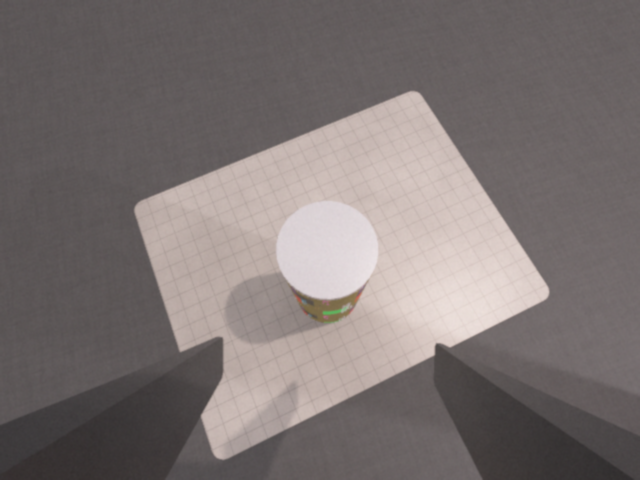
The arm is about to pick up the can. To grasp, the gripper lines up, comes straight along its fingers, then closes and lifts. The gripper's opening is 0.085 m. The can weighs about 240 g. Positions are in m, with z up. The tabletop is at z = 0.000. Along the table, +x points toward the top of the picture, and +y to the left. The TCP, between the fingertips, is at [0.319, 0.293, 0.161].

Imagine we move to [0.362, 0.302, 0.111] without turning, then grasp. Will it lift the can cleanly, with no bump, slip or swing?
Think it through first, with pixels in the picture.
Open fingertips: [236, 279] and [385, 283]
Their height above the table: 0.111 m
Way in: clear.
The fingers overlap it by 0.026 m from their tips.
Width at the pads: 0.051 m
Once gripped, the pads press on it about 15° from head-on.
Weight: about 240 g
Center of mass: [327, 275]
The pads can hold that.
Answer: Yes

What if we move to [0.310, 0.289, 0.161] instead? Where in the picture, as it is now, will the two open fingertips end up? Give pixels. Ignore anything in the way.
[230, 380] and [445, 387]

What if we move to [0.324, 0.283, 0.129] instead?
[261, 347] and [435, 352]

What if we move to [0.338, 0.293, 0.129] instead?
[243, 317] and [412, 322]

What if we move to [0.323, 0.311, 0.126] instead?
[207, 349] and [377, 354]
